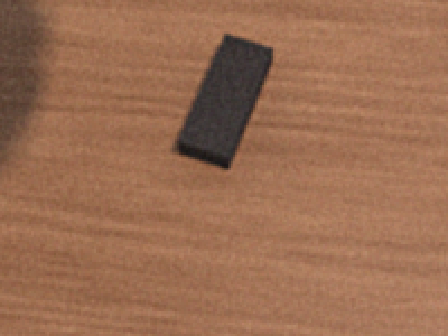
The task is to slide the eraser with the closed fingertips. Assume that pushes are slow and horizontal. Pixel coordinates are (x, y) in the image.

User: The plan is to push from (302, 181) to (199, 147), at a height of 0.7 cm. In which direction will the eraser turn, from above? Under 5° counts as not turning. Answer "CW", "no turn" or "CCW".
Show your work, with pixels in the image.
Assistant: In the image, it goes mostly left.
The center of mass is at (226, 100).
The push's line passes below the center of mass.
Pushing left, below the center of mass, turns it clockwise.
Answer: CW
